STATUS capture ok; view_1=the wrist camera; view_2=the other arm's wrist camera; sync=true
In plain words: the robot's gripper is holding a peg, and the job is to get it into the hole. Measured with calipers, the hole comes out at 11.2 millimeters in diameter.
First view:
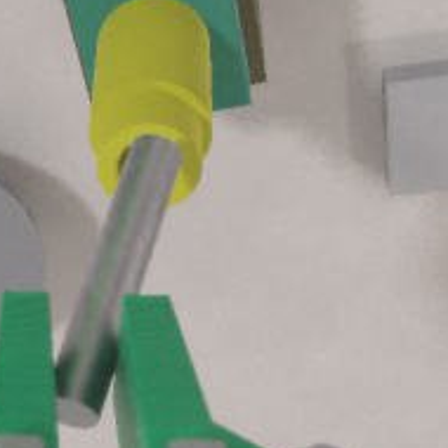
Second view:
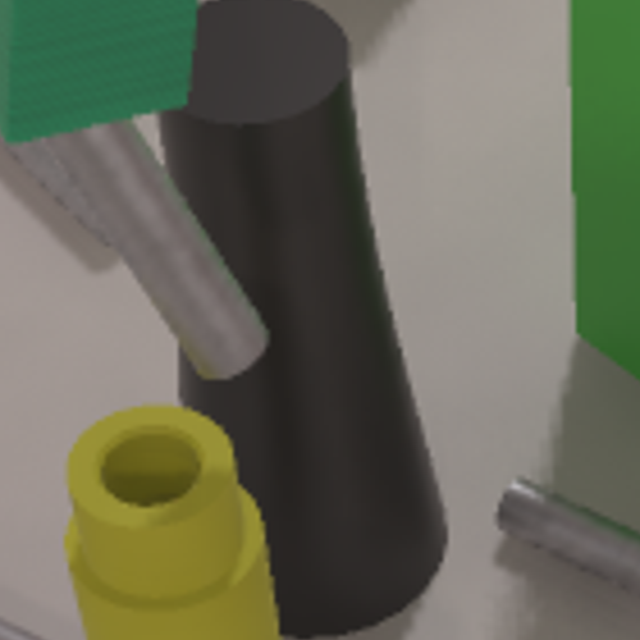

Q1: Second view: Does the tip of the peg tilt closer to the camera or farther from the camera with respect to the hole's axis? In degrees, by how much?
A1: closer, 6°

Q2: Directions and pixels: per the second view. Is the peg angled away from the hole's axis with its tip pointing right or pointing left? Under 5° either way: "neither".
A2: right

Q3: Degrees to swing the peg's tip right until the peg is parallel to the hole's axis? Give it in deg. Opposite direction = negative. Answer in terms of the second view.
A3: -21

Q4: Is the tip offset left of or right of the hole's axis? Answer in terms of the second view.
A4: right

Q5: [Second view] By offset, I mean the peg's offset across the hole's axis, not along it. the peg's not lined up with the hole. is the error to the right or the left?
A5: to the right

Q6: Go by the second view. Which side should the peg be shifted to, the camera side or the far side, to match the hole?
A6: The camera side, 3 mm.
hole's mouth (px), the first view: [148, 168]
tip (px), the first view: [156, 152]
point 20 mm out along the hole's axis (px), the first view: [146, 237]
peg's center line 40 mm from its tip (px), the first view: [88, 355]
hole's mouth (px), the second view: [149, 465]
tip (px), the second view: [232, 349]
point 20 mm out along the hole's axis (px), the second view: [122, 327]
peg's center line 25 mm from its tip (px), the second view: [115, 172]
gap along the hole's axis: 12 mm
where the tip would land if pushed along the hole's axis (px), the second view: [244, 429]
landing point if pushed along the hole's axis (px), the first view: [157, 113]
